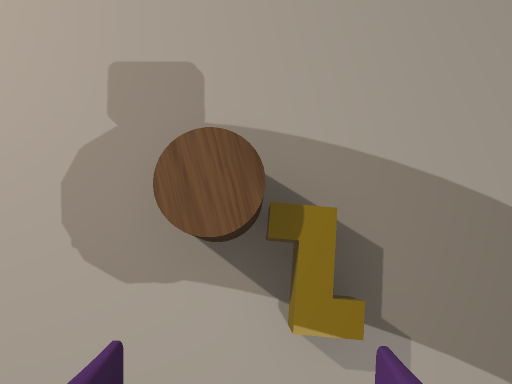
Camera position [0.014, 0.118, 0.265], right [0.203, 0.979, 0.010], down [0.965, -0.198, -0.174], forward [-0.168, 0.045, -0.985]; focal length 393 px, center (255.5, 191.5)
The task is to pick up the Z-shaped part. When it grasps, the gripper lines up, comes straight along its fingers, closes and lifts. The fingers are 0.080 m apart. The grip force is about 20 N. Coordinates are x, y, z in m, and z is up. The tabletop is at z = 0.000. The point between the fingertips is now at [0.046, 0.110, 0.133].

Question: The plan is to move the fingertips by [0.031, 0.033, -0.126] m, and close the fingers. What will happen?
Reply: The fingers miss it, and close on air.

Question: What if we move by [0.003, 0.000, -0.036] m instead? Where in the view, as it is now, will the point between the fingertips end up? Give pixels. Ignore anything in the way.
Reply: [251, 352]

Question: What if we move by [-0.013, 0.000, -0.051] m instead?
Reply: [244, 308]
